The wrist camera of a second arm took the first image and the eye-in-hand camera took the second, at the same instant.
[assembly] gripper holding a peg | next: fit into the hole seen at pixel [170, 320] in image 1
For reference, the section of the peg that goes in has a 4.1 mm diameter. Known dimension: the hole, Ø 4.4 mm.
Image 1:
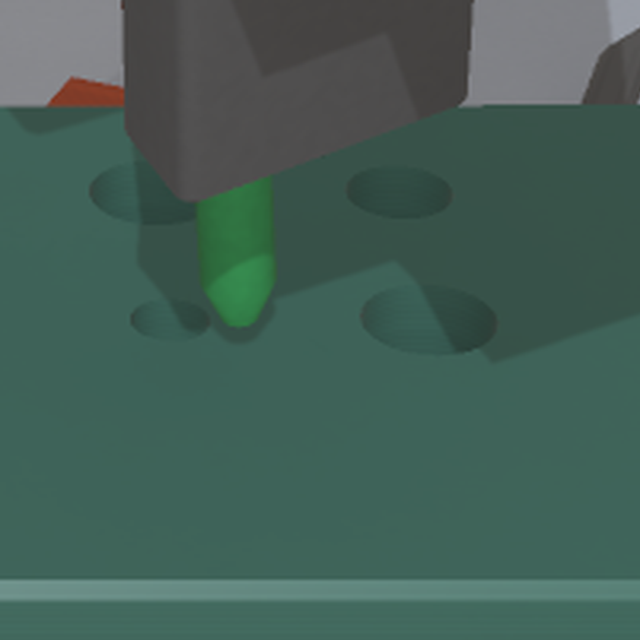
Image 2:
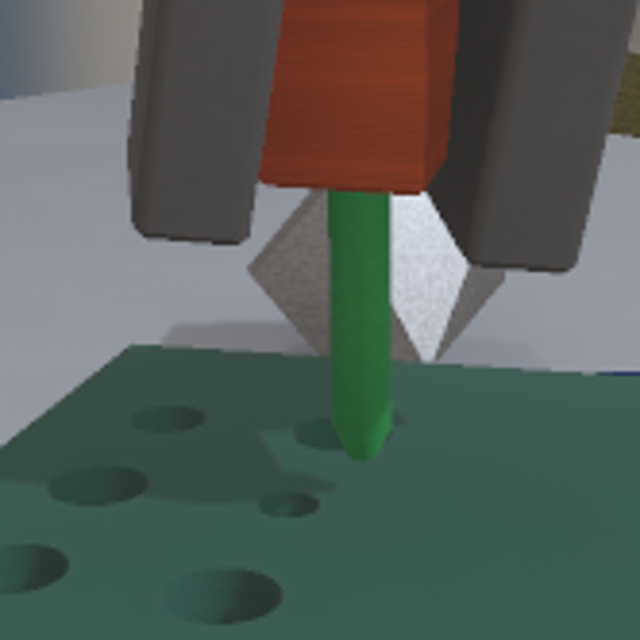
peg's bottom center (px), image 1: (240, 316)
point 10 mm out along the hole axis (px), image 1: (181, 159)
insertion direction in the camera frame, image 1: [0.01, 0.77, 0.63]
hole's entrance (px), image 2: (288, 504)
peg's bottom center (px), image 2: (362, 454)
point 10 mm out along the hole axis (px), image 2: (282, 367)
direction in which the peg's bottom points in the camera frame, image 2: [0.07, 0.93, 0.36]
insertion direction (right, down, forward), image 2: [0.06, 0.97, 0.25]
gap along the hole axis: 3 mm
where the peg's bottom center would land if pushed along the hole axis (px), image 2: (362, 492)
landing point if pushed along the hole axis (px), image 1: (236, 362)

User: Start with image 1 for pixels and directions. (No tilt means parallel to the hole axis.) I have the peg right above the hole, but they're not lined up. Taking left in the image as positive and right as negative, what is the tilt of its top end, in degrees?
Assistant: 6°

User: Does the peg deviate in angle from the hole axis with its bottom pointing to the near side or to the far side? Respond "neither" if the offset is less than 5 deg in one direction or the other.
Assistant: neither

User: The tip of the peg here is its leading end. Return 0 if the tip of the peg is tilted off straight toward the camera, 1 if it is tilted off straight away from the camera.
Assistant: 1

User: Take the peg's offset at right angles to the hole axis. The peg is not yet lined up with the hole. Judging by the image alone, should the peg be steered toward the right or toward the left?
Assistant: Toward the left

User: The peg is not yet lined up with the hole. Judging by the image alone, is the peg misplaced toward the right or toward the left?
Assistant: Toward the right

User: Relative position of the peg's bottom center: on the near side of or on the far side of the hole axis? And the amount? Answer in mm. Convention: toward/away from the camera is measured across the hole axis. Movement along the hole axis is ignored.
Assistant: 4 mm to the near side
